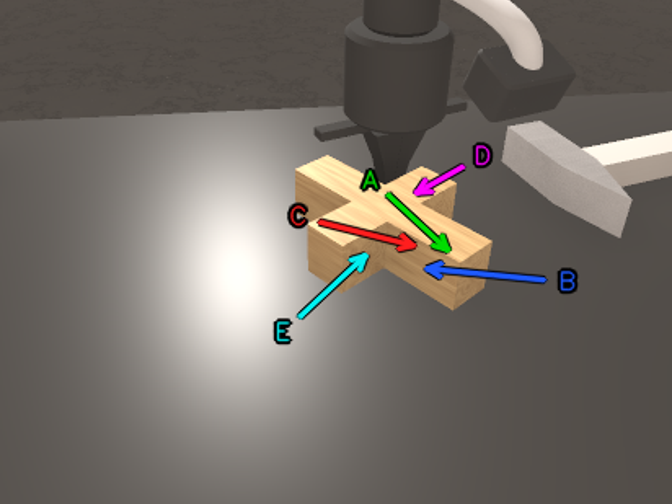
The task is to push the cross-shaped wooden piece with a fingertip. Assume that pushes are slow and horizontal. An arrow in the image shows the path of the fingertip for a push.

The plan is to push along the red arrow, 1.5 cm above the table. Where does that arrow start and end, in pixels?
From (320, 222) to (413, 245)

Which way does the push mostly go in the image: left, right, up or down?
right

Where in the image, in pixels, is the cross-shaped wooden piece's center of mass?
(384, 225)

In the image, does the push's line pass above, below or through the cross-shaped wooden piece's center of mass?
Below it

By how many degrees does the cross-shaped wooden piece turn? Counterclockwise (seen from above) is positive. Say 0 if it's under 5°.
23
